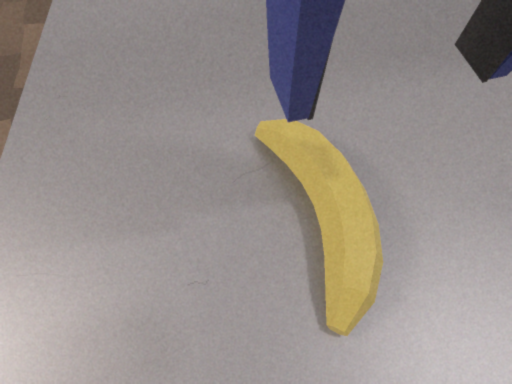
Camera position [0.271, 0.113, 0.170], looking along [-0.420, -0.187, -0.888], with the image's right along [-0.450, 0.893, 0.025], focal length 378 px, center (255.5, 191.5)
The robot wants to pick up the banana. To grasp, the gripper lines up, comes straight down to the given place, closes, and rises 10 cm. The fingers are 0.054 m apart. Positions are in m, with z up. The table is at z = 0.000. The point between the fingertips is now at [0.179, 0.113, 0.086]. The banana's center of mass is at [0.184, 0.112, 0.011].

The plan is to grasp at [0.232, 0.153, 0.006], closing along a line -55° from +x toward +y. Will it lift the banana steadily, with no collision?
No
